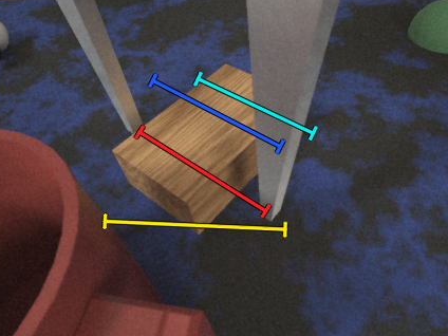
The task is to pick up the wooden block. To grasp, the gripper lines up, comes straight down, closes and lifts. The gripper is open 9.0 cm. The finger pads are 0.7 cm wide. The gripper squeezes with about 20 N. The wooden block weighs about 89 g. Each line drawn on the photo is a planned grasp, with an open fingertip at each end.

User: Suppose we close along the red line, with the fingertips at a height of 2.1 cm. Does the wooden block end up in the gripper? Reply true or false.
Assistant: true
